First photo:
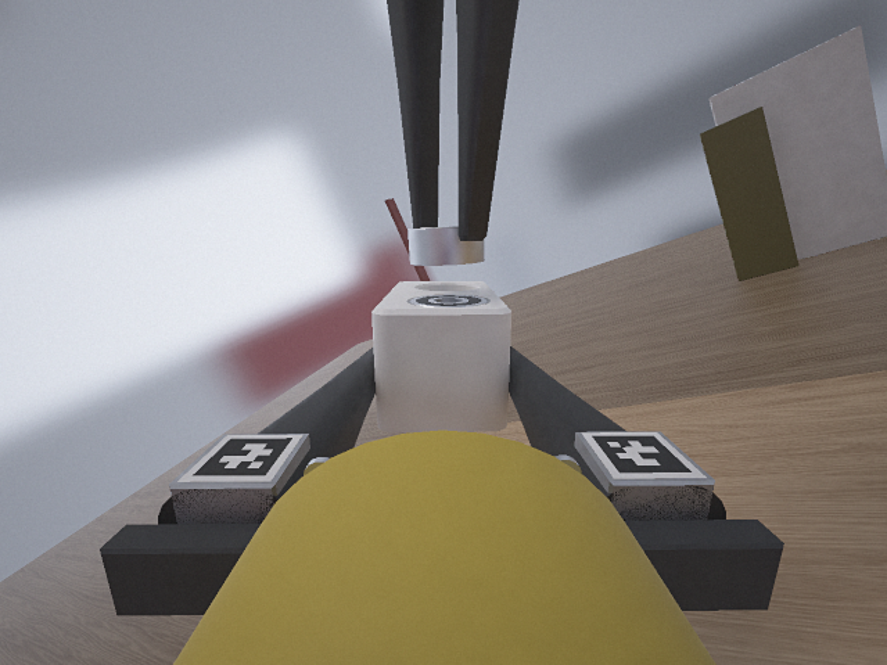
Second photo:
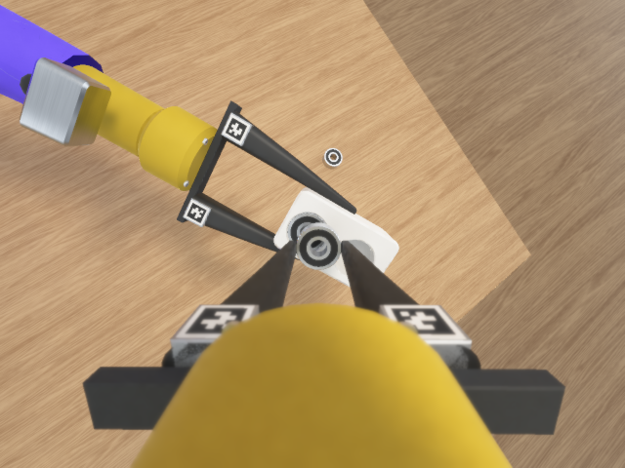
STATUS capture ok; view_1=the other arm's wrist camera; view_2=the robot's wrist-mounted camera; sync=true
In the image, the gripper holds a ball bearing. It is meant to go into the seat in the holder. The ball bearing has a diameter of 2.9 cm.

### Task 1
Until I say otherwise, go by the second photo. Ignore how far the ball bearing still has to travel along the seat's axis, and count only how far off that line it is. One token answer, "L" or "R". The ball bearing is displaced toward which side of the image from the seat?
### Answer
L

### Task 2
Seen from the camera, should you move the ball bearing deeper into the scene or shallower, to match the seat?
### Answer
Deeper

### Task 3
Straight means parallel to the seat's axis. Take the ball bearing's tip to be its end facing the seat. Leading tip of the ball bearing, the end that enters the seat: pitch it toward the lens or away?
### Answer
Toward the lens
